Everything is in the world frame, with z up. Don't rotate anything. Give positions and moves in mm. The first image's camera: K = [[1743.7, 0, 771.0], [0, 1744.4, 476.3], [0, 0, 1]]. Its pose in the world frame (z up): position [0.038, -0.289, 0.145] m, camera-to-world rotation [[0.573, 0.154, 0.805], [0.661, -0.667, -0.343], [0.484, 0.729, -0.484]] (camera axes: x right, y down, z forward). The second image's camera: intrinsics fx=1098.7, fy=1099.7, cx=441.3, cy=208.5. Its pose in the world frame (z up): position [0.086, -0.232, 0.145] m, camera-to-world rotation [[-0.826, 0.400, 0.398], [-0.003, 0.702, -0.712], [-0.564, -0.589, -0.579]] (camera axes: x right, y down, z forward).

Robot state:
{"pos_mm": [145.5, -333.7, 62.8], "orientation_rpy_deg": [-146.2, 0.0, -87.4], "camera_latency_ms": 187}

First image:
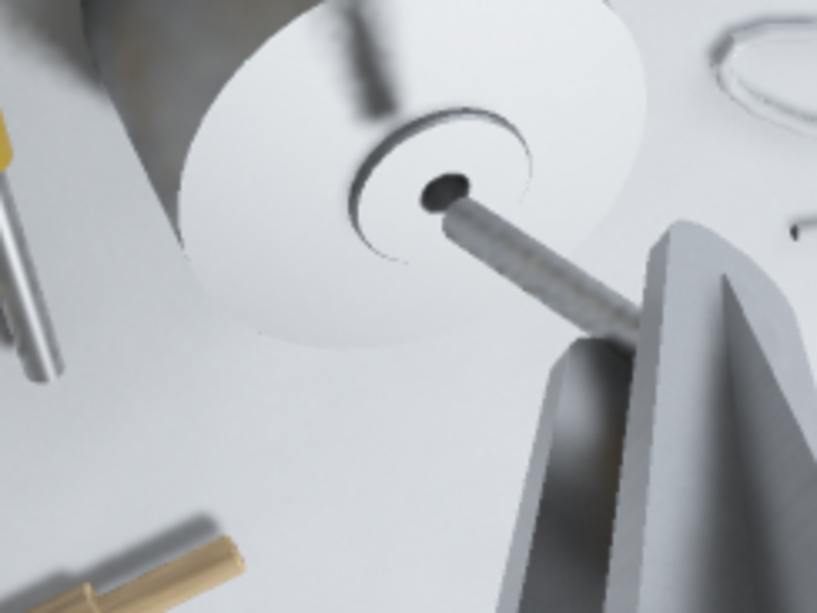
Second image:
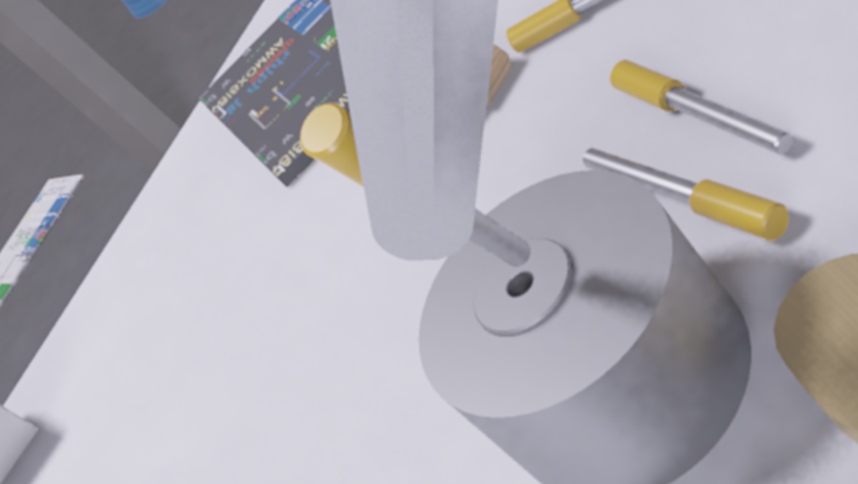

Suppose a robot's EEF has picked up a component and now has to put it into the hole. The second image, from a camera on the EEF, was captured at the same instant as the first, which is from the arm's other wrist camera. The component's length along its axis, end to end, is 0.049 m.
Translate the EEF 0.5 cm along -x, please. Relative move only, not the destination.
[-5.0, 0.0, 0.0]
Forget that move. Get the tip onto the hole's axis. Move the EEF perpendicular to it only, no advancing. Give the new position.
[150.4, -336.2, 62.8]
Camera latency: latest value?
187 ms
